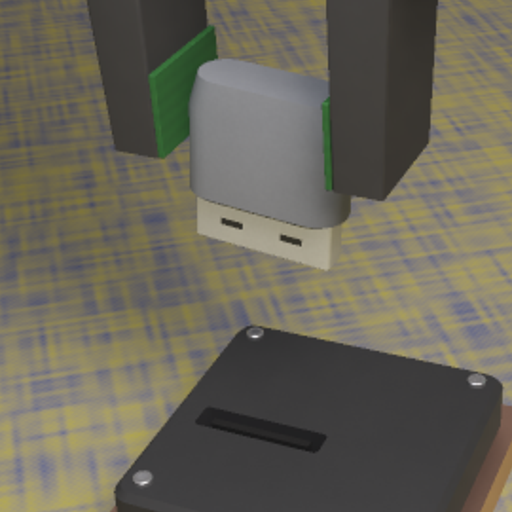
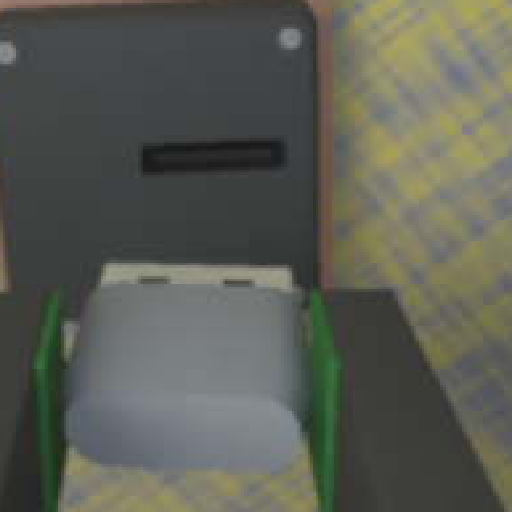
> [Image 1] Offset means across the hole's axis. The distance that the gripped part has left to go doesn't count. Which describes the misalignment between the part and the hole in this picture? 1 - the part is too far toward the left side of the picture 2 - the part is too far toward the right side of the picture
2

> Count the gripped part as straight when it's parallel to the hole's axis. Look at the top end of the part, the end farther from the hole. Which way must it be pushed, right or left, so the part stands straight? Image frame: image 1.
Left

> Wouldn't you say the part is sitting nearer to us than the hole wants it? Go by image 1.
Yes

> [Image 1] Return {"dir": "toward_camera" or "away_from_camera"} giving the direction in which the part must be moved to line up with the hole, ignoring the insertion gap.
{"dir": "away_from_camera"}

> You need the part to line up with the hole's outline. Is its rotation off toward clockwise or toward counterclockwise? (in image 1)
It's off toward clockwise.

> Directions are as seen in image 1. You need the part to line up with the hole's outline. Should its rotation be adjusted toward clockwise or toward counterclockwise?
It should be adjusted toward counterclockwise.

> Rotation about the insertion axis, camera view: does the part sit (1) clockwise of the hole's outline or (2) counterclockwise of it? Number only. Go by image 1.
1

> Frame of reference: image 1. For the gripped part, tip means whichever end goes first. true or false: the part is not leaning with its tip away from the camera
false

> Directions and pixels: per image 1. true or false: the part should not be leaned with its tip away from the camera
true
